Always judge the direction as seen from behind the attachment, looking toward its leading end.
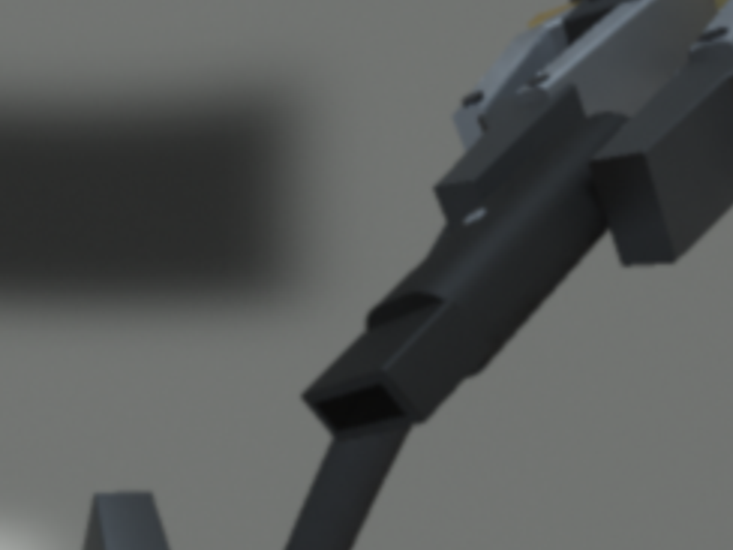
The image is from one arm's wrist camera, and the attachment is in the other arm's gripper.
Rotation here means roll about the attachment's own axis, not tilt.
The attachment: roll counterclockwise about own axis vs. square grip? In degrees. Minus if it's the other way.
-19

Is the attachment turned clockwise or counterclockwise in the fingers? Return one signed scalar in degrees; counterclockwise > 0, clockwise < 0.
-19
